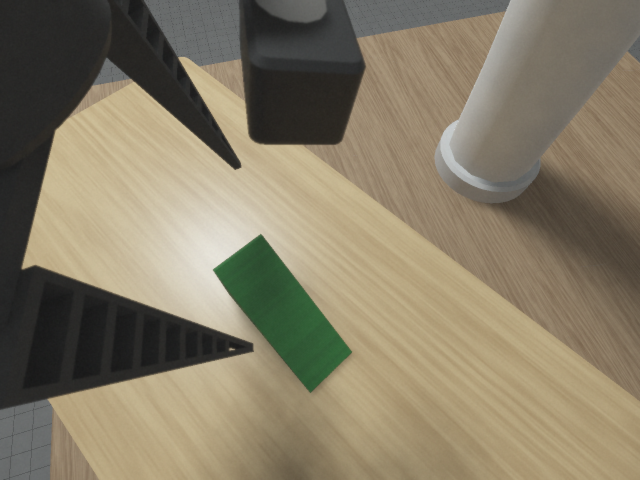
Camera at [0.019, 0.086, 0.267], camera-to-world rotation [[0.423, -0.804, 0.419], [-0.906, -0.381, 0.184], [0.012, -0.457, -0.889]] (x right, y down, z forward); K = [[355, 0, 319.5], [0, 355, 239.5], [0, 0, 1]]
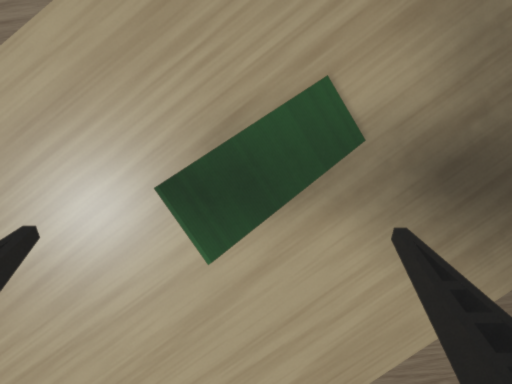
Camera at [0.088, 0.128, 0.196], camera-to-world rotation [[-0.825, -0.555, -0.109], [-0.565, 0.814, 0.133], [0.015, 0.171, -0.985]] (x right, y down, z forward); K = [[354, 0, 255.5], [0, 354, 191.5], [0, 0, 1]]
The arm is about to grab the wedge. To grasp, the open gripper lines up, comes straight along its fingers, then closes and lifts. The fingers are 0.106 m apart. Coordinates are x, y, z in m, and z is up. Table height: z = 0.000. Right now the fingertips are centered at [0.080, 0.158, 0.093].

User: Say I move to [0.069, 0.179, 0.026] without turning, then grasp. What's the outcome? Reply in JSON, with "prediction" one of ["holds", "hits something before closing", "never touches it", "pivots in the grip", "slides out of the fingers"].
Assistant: {"prediction": "slides out of the fingers"}

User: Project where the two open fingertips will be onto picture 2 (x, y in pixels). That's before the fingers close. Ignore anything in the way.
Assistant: [117, 237] and [331, 239]

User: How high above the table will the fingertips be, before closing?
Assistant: 0.026 m
